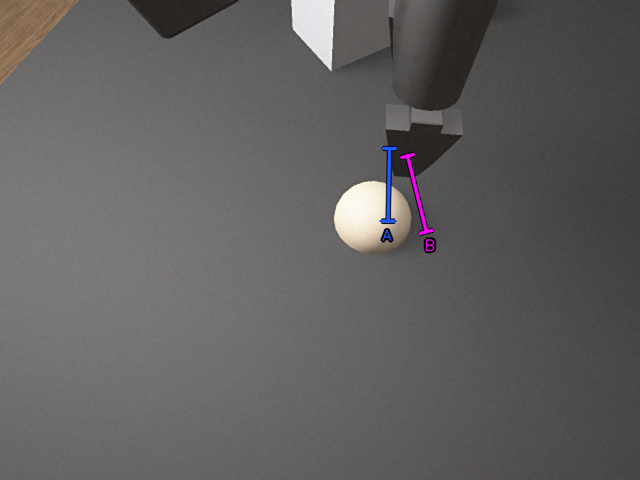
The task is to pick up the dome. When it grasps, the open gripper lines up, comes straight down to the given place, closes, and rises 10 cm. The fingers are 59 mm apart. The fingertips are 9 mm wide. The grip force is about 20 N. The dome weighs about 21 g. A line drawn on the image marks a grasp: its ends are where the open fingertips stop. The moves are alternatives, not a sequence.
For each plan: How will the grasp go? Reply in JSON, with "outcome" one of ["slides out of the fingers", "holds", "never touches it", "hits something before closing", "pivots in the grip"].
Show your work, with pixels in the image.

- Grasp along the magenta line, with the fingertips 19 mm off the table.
Open fingertips: (407, 155) and (426, 231)
Way in: clear.
Between the pads: nothing. They close 5 mm to the side of it.
Answer: {"outcome": "never touches it"}

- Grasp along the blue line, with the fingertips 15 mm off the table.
Open fingertips: (388, 221) and (389, 148)
Way in: a finger hits the dome at (384, 213).
Answer: {"outcome": "hits something before closing"}
